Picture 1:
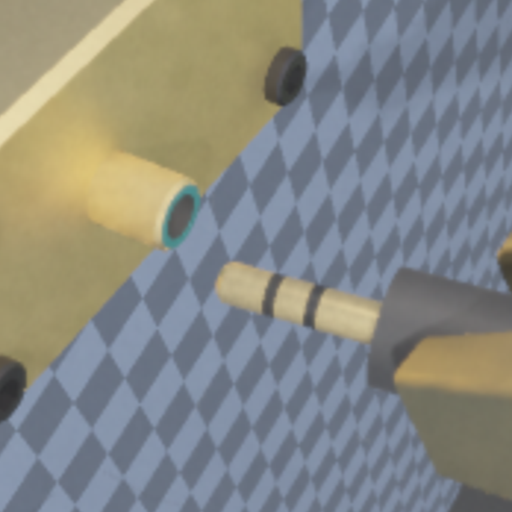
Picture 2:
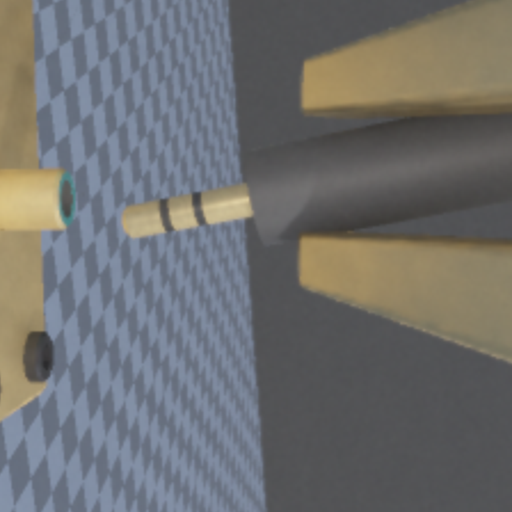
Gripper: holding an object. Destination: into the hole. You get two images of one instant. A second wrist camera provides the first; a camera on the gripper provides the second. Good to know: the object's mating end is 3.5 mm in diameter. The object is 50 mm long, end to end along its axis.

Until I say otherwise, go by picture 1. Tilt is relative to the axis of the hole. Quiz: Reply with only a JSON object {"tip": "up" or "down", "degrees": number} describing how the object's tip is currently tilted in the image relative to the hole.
{"tip": "down", "degrees": 7}
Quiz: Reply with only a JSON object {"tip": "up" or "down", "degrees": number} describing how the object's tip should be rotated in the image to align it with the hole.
{"tip": "up", "degrees": 7}
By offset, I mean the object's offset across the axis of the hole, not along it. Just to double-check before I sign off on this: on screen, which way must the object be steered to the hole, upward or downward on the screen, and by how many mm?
Upward, 4 mm
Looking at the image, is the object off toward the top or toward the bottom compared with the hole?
It's off toward the bottom of the image.
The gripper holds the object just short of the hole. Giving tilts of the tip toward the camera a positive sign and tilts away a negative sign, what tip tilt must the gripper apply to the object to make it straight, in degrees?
-7°
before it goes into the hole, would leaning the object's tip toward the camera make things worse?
yes
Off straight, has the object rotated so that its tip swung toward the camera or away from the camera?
Toward the camera
